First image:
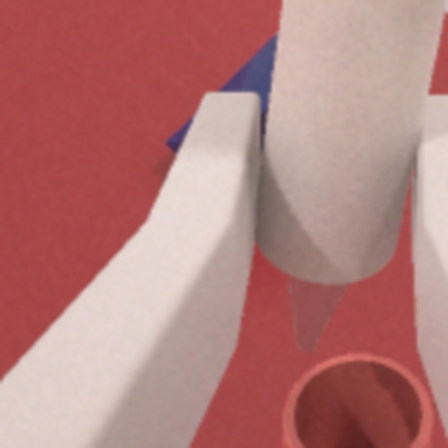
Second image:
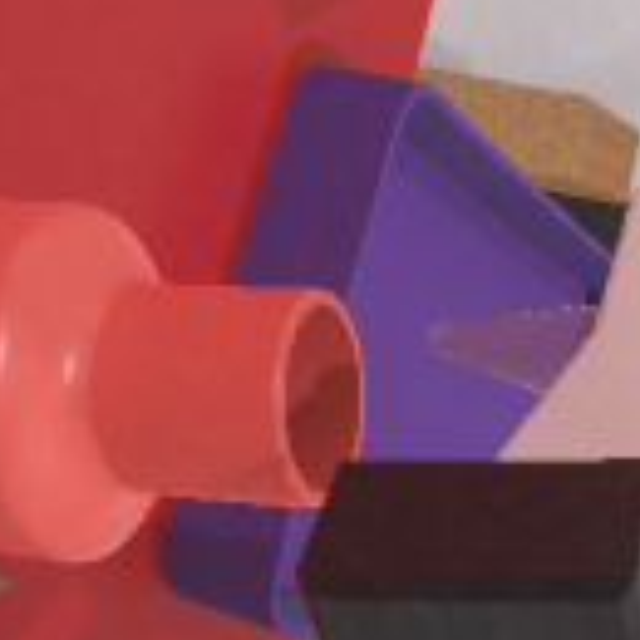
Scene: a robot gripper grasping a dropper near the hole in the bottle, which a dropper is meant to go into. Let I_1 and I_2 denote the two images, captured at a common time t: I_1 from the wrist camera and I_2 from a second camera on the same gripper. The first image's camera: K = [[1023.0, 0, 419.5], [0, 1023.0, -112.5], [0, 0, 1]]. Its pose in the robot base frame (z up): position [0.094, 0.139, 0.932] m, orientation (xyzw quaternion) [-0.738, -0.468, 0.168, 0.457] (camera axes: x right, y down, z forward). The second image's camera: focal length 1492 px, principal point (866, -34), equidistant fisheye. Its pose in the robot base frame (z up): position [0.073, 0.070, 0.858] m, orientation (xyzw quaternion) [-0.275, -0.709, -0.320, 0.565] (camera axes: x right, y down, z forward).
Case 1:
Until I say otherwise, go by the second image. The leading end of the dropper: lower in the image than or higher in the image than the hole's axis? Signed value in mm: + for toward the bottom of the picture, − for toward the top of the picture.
-6.1
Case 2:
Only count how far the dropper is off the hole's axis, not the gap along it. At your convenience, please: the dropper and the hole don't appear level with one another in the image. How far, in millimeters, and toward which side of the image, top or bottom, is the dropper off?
Toward the top, 6.1 mm
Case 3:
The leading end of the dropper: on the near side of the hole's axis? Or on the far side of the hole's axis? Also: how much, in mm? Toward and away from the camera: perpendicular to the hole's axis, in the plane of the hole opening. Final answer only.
near side, 4.0 mm
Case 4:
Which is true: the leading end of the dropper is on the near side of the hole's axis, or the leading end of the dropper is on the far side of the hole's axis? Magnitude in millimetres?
near side, 4.0 mm
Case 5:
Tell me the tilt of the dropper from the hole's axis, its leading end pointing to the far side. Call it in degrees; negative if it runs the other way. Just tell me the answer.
-4
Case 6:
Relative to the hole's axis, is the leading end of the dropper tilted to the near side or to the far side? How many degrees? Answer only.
near side, 4°
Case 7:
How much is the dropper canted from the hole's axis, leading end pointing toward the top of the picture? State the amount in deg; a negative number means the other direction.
6
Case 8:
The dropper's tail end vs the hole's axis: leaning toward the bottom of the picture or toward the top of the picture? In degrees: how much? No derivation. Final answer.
down, 6°
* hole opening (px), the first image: (358, 412)
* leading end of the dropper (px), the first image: (306, 345)
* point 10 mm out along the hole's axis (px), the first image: (359, 360)
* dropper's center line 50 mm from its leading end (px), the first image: (359, 32)
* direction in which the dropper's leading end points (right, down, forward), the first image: [-0.17, 0.91, 0.38]
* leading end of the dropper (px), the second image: (431, 337)
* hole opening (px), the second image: (324, 398)
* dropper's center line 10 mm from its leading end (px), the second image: (537, 351)
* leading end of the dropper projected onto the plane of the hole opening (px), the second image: (308, 333)
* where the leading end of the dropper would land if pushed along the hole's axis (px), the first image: (306, 411)
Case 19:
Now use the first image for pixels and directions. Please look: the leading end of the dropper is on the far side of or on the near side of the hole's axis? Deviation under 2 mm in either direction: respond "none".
none
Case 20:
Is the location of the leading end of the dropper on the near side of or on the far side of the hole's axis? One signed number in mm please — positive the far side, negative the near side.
0.6
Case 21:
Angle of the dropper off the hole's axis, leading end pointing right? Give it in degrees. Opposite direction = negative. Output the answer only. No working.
-7
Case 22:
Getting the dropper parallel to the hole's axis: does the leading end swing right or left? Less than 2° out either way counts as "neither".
right
